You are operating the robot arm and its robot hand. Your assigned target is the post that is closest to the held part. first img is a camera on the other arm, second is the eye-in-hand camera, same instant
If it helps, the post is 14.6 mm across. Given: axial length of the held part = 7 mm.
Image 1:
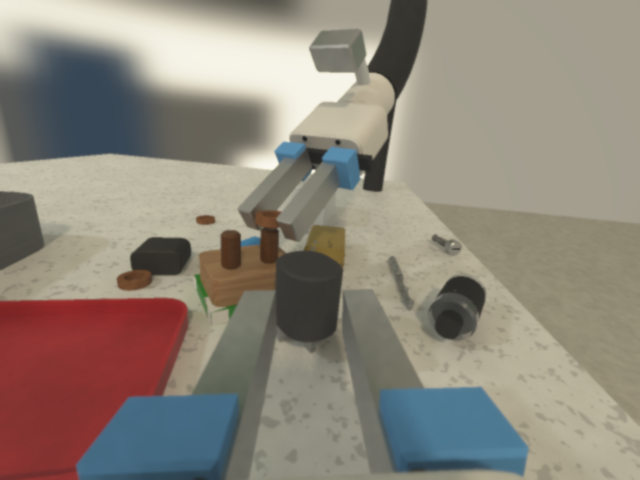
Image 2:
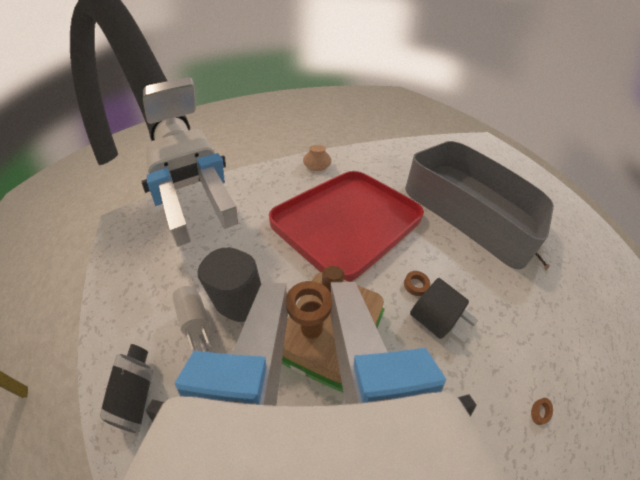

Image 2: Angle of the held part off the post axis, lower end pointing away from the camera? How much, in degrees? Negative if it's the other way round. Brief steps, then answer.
Lower end at [309, 306]
10 mm back along its center line: [308, 296]
If it were straight, that would be at [308, 296]
The difference has a component of 0.0 px closer to the camera
At about 1.61 px/mm, that's 0.0 / 1.61 = 0.0 mm
Its back end leans asin(0.0 / 10) = 0° that way
So: 0
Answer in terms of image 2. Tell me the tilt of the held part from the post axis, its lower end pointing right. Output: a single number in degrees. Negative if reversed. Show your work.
Lower end at [309, 306]
10 mm back along its center line: [308, 296]
If it were straight, that would be at [308, 296]
The difference has a component of 0.0 px right
At about 1.91 px/mm, that's 0.0 / 1.91 = 0.0 mm
Its back end leans asin(0.0 / 10) = 0° that way
So: 0
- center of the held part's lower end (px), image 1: [271, 223]
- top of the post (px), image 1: [269, 228]
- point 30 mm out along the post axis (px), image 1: [270, 190]
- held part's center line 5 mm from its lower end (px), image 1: [271, 216]
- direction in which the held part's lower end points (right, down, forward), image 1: [-0.08, 0.94, 0.33]
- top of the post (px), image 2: [311, 310]
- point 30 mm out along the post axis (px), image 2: [312, 279]
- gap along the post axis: 4.6 mm
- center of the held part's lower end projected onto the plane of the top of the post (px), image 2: [309, 310]
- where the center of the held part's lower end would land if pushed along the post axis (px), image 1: [271, 228]
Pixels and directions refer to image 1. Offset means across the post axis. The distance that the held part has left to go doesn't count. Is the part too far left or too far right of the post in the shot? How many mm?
Right, 1.3 mm
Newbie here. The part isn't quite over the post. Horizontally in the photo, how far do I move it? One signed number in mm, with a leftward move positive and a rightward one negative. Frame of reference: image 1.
+1.3 mm
